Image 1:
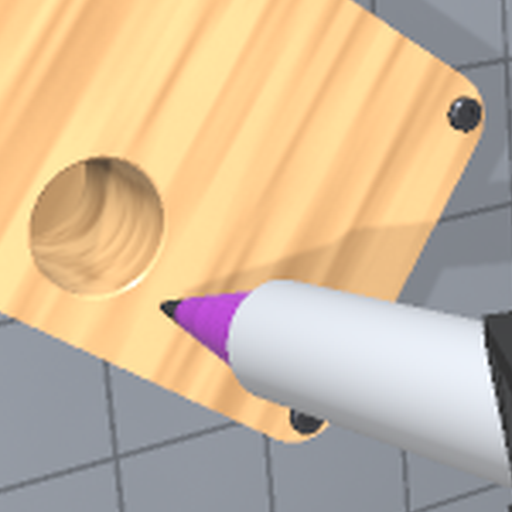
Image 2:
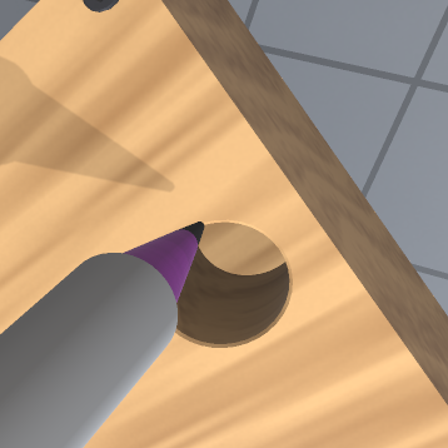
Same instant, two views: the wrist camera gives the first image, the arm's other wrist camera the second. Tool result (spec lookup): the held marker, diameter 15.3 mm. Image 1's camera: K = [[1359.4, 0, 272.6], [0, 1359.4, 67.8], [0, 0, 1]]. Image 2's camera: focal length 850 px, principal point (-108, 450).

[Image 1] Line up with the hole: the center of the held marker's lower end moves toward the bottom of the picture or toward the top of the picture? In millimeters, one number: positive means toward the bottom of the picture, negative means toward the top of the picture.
-10.5
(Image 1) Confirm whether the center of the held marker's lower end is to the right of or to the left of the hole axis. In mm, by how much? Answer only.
6.7 mm right
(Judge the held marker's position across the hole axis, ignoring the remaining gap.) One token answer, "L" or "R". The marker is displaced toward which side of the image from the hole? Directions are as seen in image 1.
R
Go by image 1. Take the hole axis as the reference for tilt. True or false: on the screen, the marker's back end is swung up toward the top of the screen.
True
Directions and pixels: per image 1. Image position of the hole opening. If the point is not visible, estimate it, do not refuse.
(100, 228)
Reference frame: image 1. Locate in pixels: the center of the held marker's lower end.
(164, 306)
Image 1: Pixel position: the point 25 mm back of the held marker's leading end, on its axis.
(253, 332)
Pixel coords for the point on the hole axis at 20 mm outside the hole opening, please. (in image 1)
(148, 261)
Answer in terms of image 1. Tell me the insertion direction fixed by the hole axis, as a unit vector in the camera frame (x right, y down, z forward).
[-0.44, -0.12, 0.89]
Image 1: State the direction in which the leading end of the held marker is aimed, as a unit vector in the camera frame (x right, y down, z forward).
[-0.54, 0.01, 0.84]
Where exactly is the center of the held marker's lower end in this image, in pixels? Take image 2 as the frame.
(199, 226)
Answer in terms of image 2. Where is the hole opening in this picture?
(219, 286)
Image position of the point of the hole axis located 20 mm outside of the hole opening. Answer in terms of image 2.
(198, 330)
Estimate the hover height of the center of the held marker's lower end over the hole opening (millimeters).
8.6
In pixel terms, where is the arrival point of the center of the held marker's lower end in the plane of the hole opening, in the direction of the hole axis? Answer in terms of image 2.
(208, 211)
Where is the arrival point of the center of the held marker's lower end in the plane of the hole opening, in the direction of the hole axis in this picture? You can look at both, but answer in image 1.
(143, 290)
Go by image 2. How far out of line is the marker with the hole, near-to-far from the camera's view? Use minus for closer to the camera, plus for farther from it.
-10.2 mm
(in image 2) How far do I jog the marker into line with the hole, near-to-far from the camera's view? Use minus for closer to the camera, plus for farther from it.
+10.2 mm
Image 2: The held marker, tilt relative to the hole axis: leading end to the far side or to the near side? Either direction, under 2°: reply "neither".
Near side
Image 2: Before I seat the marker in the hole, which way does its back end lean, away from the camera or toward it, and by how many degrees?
Away from the camera, by 8 degrees.
